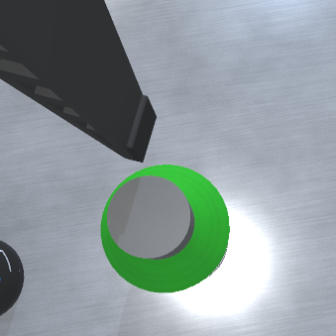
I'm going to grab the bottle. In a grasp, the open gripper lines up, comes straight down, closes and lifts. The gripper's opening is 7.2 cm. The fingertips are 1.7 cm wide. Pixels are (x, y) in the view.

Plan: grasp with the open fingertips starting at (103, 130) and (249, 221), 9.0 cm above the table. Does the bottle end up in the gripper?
No
